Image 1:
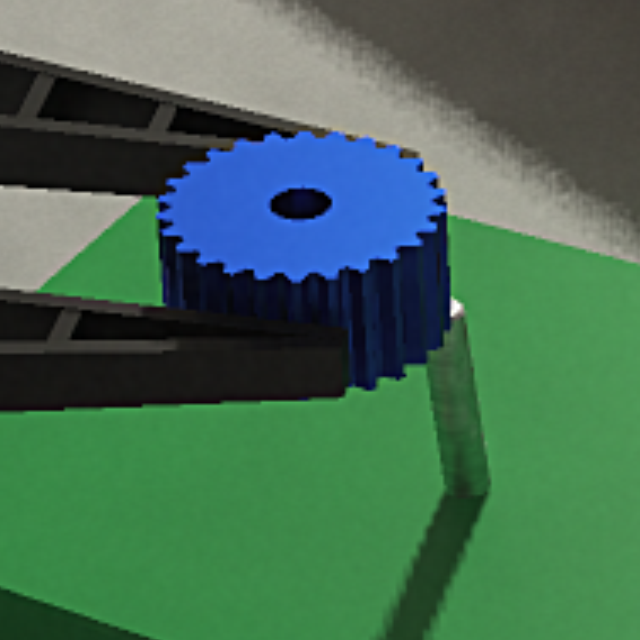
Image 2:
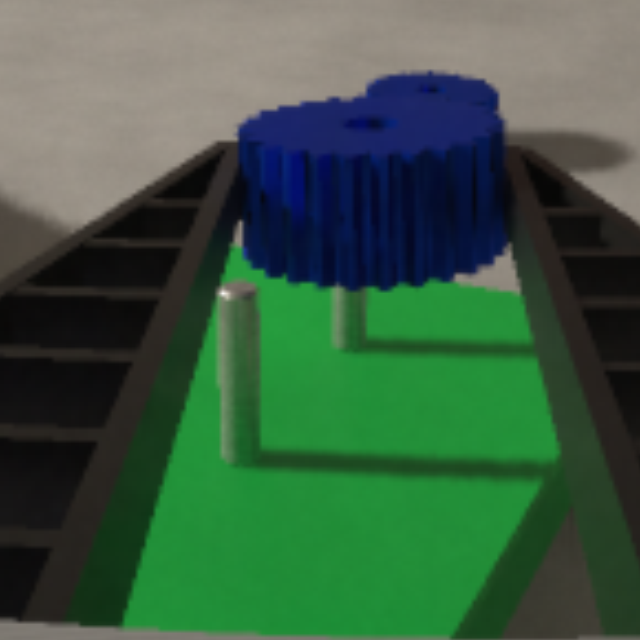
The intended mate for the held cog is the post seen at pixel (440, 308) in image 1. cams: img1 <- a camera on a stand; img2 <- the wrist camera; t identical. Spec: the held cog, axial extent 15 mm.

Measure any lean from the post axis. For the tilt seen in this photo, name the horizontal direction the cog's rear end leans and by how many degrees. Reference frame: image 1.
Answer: Right, 5°
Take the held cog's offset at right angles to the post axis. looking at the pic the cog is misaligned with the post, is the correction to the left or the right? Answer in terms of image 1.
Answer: to the right
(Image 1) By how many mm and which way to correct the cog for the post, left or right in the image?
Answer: 14 mm right
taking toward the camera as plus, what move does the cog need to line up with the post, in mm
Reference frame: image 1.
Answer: -13 mm
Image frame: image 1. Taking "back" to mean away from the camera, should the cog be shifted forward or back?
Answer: back
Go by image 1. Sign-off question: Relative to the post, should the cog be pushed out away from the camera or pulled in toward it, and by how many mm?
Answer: Out away from the camera, 13 mm
